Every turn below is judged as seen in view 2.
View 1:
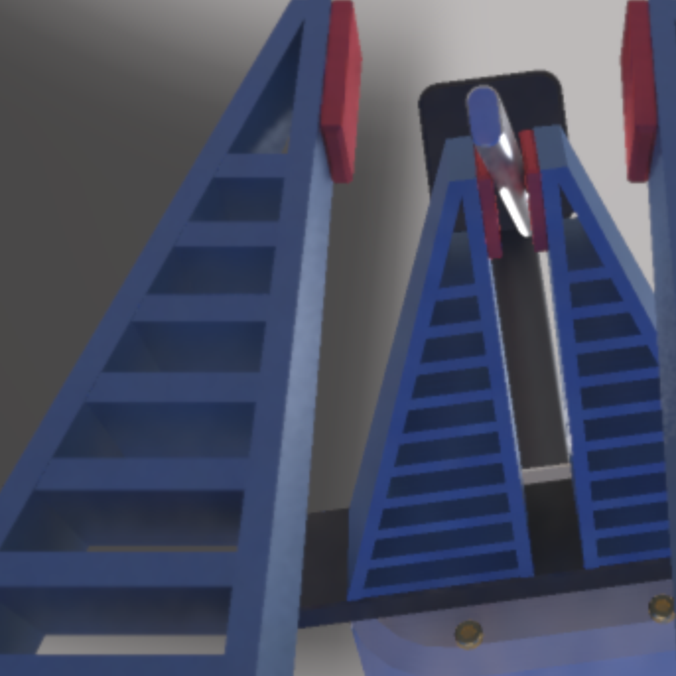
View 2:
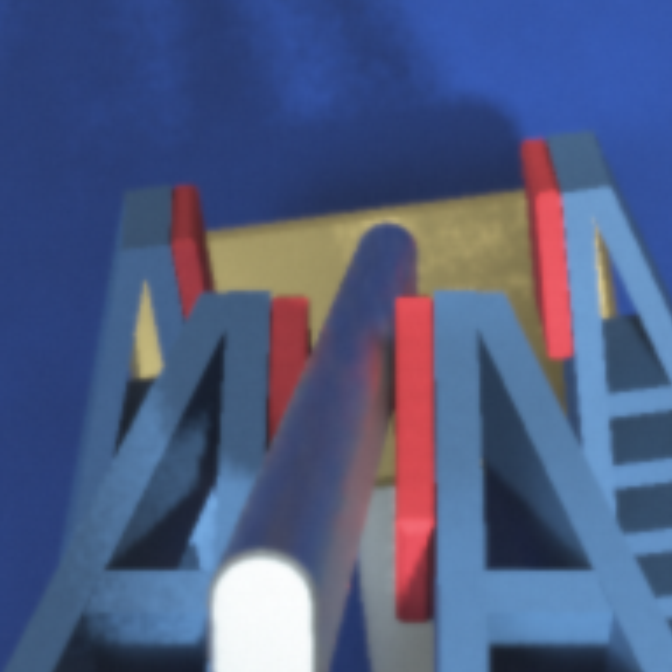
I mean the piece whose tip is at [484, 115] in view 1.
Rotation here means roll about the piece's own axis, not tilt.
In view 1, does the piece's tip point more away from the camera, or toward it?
toward
